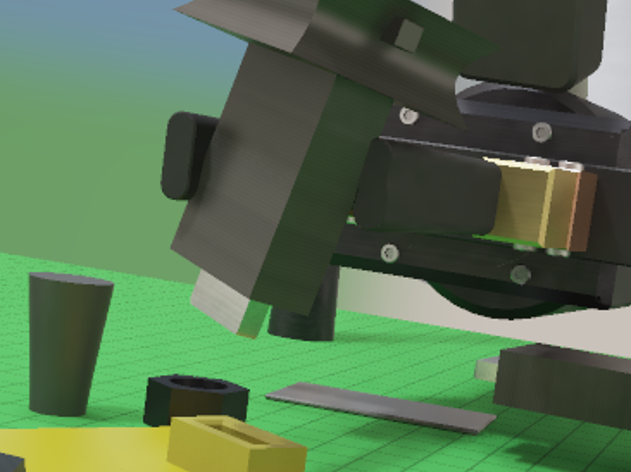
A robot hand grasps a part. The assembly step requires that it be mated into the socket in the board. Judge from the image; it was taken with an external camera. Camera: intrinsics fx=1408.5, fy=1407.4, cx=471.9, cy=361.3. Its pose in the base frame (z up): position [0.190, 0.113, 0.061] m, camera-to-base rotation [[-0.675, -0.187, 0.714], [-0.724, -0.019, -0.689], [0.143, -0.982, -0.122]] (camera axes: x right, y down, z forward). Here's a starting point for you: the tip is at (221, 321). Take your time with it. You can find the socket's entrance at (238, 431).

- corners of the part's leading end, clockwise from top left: (190, 303), (208, 308), (254, 339), (235, 334)
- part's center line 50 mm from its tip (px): (325, 55)
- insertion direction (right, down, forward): [-0.14, 0.98, 0.12]
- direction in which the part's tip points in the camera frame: [-0.38, 0.92, 0.12]
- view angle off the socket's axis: 79°
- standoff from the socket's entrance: 20.4 mm
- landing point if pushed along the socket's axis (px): (207, 433)

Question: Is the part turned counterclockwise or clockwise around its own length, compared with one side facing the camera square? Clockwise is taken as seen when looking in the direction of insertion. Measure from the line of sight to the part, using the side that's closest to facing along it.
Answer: counterclockwise

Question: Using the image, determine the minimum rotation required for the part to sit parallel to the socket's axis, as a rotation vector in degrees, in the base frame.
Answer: [-10, 10, 0]

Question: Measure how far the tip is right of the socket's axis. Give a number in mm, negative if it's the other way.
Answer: -5.4

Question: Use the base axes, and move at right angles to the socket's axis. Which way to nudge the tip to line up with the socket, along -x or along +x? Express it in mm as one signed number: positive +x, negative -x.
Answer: 1.2

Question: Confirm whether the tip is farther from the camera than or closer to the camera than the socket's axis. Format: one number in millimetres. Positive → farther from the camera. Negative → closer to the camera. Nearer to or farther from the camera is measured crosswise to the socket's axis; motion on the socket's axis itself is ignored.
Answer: -5.1

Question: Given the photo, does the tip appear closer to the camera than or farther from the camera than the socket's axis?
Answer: closer

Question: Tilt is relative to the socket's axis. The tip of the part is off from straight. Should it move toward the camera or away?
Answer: toward

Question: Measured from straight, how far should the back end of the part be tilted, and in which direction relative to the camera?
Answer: 3°, away from the camera

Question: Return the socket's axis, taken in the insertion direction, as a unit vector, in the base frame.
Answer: [0.00, 0.00, -1.00]

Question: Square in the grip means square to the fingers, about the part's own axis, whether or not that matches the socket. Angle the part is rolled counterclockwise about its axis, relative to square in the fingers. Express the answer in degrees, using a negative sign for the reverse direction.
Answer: -30

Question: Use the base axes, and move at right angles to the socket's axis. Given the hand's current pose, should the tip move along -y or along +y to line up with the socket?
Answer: -y

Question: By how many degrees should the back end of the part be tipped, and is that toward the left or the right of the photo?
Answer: 14°, toward the left.

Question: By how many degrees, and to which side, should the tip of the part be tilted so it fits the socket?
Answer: 14° to the right

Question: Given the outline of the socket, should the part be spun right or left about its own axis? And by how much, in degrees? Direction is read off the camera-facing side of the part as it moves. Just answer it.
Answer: right, 2°
